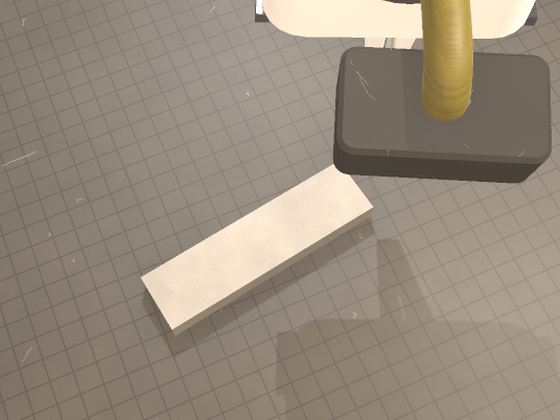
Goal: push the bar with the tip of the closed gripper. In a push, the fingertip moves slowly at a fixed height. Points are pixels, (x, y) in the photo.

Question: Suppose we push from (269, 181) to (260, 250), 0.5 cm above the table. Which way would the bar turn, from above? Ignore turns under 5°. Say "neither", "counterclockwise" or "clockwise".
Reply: clockwise
